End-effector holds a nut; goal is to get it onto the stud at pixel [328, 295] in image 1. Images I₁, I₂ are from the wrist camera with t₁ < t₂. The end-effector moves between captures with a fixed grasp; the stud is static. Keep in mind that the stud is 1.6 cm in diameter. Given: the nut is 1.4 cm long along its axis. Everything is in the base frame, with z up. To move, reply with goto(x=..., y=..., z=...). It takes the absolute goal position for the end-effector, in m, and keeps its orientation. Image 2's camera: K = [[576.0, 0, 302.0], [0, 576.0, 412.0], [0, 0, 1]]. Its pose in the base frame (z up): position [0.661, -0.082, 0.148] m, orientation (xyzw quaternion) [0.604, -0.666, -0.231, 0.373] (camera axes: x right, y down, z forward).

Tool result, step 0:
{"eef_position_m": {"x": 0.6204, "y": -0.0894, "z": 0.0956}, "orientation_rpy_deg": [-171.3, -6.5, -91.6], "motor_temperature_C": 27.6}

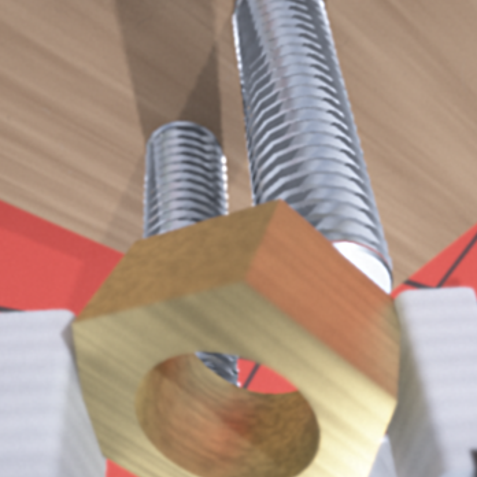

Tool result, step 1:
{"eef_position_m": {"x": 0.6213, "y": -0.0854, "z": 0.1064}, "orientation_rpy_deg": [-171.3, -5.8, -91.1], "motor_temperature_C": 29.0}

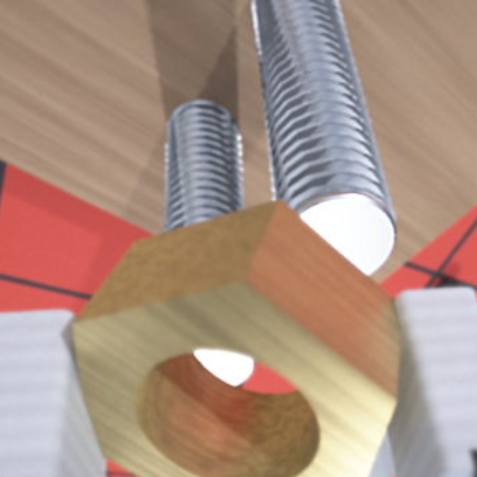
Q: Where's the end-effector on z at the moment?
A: 0.1064
